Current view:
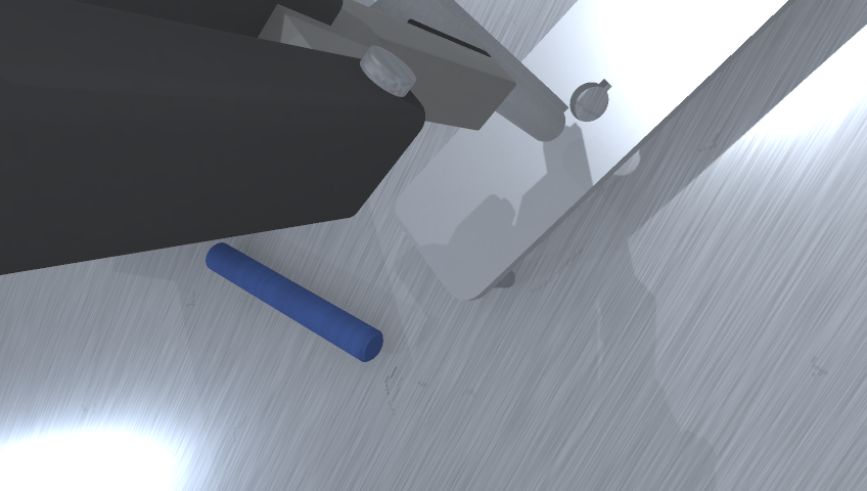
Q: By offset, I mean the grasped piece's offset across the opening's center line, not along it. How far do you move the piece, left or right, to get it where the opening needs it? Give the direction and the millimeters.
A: 6.6 mm right

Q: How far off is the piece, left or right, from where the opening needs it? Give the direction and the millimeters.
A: 6.6 mm left

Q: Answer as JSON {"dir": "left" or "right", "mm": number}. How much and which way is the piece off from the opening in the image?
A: {"dir": "left", "mm": 6.6}

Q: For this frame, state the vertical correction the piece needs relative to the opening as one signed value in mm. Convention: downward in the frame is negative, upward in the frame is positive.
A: +5.2 mm

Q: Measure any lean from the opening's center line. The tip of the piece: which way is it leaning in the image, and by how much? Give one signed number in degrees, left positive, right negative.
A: 2°

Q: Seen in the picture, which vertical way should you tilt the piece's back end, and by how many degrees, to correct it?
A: Down, 2°

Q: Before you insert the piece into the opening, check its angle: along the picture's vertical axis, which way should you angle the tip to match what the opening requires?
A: Up
